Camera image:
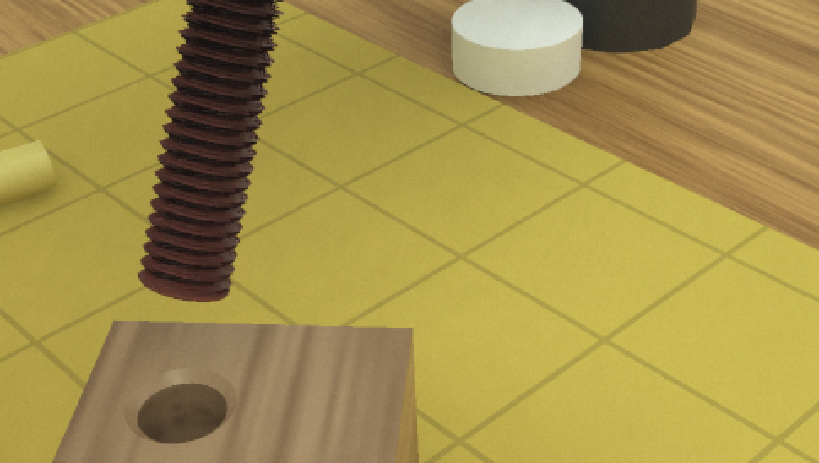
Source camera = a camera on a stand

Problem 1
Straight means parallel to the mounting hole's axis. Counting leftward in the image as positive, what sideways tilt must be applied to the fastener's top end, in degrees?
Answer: 20.3°
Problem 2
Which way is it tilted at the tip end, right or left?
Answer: left
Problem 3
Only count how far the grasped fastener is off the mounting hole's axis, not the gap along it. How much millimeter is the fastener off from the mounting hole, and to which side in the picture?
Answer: 4.8 mm to the right
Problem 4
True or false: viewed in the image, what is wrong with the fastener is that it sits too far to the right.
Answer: True
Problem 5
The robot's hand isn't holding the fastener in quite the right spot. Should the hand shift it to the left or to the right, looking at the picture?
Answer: It should shift it to the left.
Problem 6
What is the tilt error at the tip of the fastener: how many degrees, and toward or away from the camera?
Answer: 16.2° toward the camera
